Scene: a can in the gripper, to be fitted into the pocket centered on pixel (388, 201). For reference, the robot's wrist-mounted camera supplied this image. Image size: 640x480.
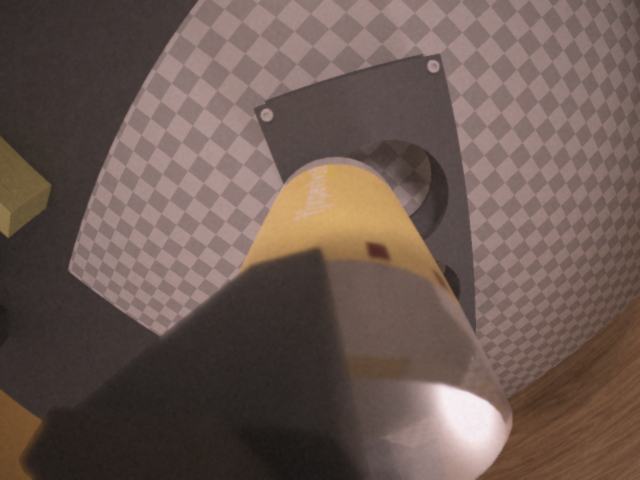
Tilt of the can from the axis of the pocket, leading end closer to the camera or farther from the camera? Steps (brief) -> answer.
Leading end at [336, 217]
50 mm back along its center line: [337, 262]
If it were straight, that would be at [339, 273]
The difference has a component of 11.4 px closer to the camera
At about 2.06 px/mm, that's 11.4 / 2.06 = 5.5 mm
Its back end leans asin(5.5 / 50) = 6° that way, so its leading end points farther from the camera
Answer: farther

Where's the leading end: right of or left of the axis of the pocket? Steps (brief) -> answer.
Leading end at [336, 217], pocket at [388, 201]
Gap along the axis ≈ 4.8 mm
Pushed straight in, it lands at [335, 213]
Its miss has a component of 54.1 px left
Scale that way ≈ 1.84 px/mm
Offset = 54.1 / 1.84 = 29.4 mm
Answer: left

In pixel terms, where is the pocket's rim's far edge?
[397, 253]

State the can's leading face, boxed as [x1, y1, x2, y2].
[279, 160, 392, 267]

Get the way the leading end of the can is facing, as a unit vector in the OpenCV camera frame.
[0.01, -0.40, 0.92]

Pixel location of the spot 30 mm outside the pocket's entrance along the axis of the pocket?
[399, 228]
